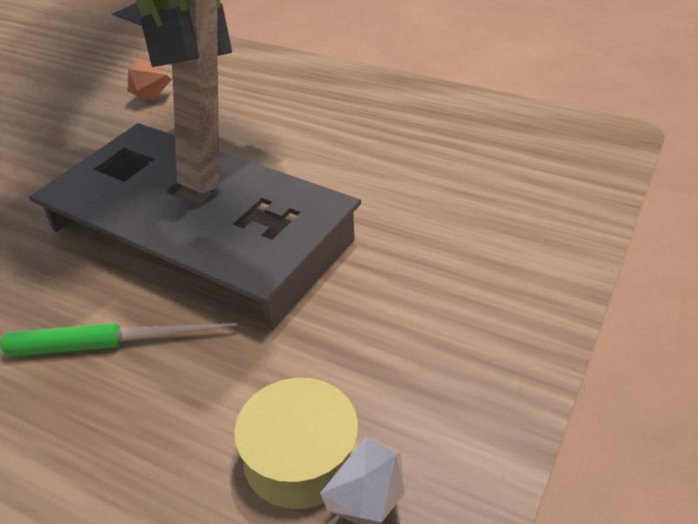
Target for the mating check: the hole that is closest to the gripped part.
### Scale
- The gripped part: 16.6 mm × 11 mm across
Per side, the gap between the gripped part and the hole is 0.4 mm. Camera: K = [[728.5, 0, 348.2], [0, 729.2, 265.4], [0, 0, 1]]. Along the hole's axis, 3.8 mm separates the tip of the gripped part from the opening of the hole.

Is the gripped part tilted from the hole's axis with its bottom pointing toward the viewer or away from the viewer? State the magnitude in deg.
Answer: Toward, 13°
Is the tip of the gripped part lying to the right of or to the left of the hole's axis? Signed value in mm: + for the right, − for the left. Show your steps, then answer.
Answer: Bottom at (198, 185), hole at (191, 189)
Gap along the axis ≈ 3.8 mm
Pushed straight in, it lands at (199, 192)
Its miss has a component of 7.1 px to the right
Scale that way ≈ 2.24 px/mm
Offset = 7.1 / 2.24 = 3.2 mm
Answer: 3.2
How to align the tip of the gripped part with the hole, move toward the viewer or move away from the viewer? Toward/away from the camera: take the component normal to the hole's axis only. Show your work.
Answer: Bottom at (198, 185), hole at (191, 189)
Gap along the axis ≈ 3.8 mm
Pushed straight in, it lands at (199, 192)
Its miss has a component of 4.4 px toward the viewer
Scale that way ≈ 1.29 px/mm
Offset = 4.4 / 1.29 = 3.4 mm
Answer: Away
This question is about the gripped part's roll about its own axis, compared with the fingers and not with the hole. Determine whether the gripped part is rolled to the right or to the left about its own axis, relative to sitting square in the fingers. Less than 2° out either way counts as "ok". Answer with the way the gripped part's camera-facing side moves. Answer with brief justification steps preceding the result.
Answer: Across its bottom, its midline runs from (189, 188) to (206, 183)
Square in the fingers, that would run from (189, 188) to (206, 183)
So it's rolled about 0°
Answer: ok
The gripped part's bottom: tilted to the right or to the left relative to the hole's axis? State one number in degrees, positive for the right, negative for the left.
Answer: -10
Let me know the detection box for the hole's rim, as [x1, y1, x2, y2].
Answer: [168, 177, 214, 202]
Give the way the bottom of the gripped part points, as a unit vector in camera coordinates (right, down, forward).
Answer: [-0.07, 0.88, 0.47]
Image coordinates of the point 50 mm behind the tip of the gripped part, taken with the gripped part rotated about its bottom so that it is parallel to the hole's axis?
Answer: (176, 85)
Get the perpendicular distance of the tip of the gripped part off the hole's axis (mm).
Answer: 4.6 mm
